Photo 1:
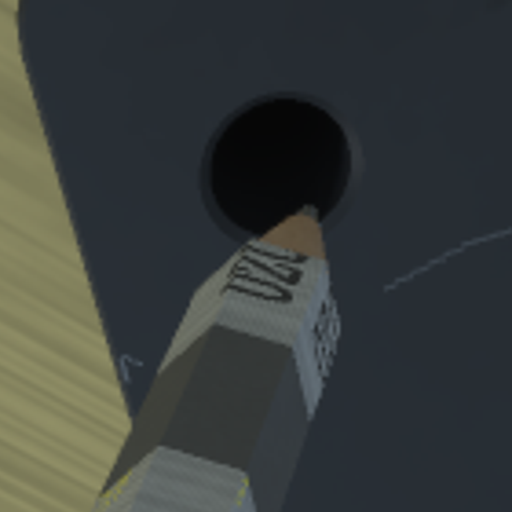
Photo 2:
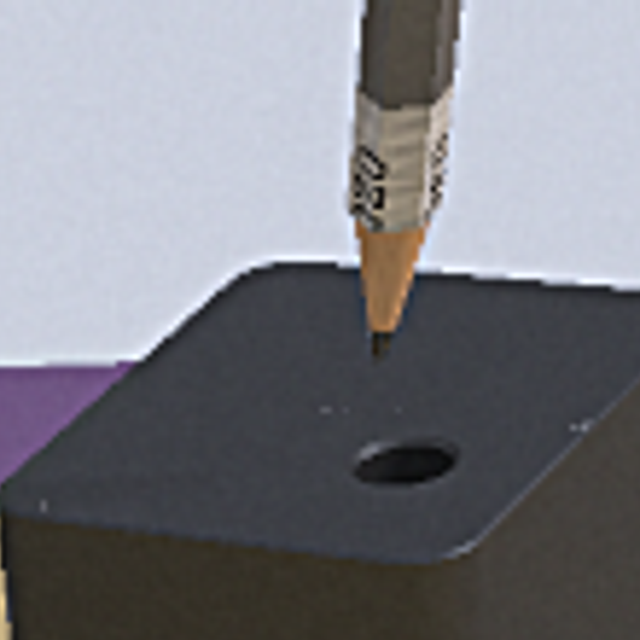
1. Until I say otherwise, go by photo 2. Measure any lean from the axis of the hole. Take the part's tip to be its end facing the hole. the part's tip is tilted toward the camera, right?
no
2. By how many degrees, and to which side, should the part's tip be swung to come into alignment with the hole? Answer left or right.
7.0 degrees, right
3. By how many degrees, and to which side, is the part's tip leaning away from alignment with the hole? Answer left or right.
7.0 degrees, left
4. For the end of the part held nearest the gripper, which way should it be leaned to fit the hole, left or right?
left
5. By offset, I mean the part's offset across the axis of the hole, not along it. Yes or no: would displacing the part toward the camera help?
No
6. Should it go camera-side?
No.
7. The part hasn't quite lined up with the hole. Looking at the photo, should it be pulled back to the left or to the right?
It should be pulled back to the right.
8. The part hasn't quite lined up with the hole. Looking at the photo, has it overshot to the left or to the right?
It has overshot to the left.
